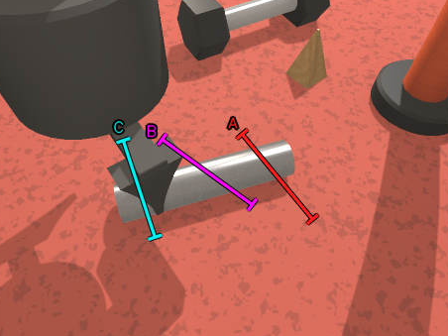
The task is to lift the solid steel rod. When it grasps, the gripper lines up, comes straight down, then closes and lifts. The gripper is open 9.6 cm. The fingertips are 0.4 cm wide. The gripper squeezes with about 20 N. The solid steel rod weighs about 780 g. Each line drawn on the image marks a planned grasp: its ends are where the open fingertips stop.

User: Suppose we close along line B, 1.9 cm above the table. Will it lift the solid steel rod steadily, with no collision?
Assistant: No
